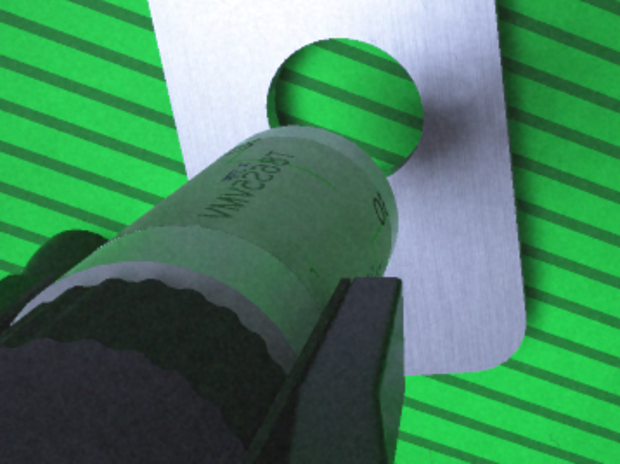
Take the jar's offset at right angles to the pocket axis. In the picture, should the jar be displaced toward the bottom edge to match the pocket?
No
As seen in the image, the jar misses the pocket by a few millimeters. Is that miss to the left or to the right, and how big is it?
To the right, 2.8 mm
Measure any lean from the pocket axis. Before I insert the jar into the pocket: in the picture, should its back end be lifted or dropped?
Dropped
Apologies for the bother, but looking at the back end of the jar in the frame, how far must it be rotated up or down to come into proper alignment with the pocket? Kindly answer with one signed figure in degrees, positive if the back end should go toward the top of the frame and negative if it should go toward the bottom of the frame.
-6°
